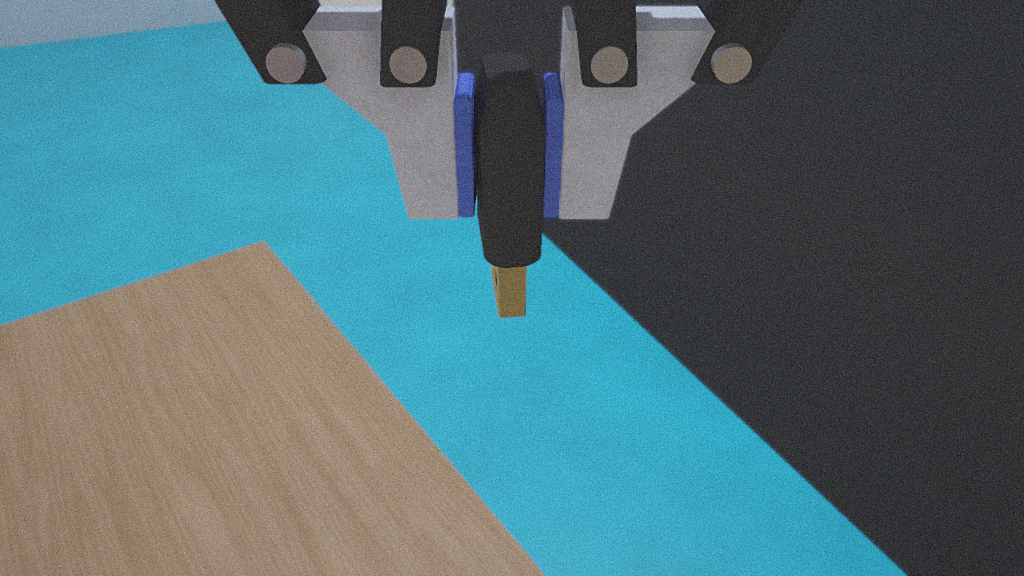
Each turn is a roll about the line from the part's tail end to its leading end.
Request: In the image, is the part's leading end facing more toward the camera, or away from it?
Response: away

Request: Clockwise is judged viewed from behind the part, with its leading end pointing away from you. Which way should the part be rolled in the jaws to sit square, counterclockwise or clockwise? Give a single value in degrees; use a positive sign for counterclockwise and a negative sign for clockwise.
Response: -7
